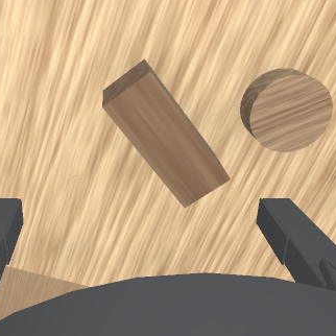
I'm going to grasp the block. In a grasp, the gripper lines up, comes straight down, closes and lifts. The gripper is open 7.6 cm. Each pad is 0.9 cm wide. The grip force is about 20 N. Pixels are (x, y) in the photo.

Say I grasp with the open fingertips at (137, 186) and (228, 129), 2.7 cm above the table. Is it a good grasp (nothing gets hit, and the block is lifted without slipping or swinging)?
Yes.
